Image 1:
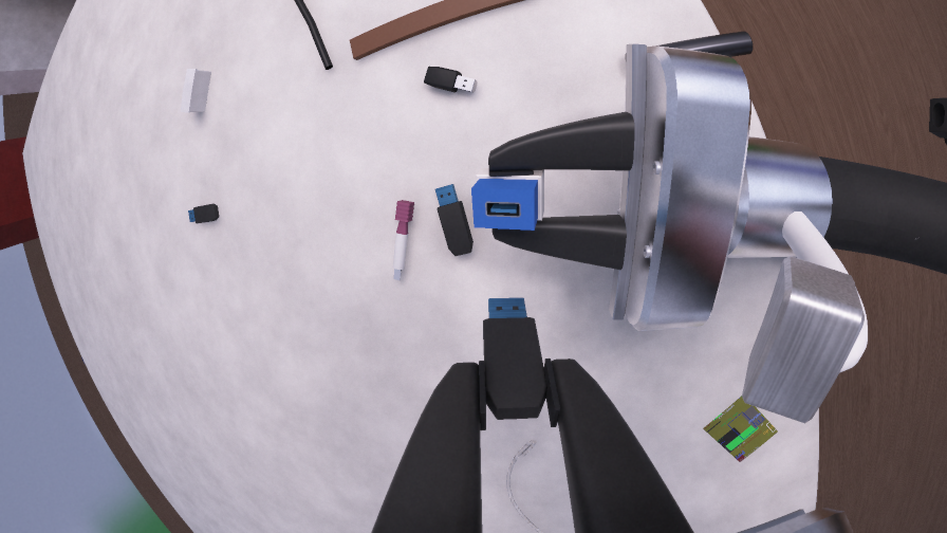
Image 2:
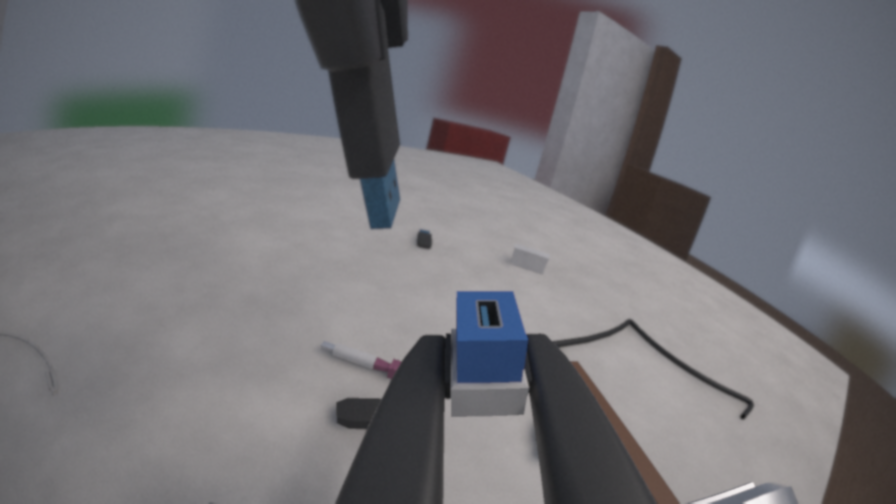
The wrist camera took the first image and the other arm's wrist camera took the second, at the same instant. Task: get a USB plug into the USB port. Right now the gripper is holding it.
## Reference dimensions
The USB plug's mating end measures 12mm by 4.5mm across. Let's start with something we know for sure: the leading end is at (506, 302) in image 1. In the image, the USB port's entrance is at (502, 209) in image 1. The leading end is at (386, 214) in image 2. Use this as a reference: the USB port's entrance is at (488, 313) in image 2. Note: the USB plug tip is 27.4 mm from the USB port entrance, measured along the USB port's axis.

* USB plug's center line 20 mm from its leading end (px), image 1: (510, 343)
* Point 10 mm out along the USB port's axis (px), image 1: (497, 219)
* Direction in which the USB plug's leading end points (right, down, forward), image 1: [-0.01, -0.56, 0.83]
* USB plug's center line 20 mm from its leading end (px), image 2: (370, 122)
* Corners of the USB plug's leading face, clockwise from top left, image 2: (381, 200), (401, 199), (391, 229), (369, 230)
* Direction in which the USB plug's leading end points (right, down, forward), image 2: [0.07, 0.78, 0.62]
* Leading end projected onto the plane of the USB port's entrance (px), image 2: (394, 325)
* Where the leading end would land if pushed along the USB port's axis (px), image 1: (518, 264)
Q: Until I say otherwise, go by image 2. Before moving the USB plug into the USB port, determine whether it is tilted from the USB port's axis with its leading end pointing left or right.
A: Right
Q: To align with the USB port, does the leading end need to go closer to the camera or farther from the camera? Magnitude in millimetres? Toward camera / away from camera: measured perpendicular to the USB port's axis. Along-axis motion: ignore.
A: 4.9 mm farther
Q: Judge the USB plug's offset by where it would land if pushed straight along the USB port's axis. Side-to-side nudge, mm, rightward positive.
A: 23.1 mm
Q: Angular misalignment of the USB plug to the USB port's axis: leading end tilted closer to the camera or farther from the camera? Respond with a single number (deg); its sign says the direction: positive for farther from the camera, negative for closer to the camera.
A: 14
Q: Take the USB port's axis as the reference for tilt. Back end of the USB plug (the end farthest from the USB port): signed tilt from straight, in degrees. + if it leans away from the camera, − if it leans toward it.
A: -14°
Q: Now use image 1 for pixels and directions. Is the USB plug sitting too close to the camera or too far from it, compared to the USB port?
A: Too far
